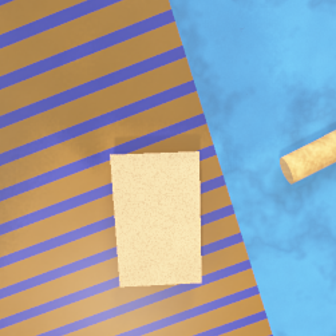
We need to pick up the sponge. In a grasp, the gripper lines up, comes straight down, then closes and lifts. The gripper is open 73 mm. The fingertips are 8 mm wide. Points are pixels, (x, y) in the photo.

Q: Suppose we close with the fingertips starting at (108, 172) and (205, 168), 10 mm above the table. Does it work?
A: Yes.
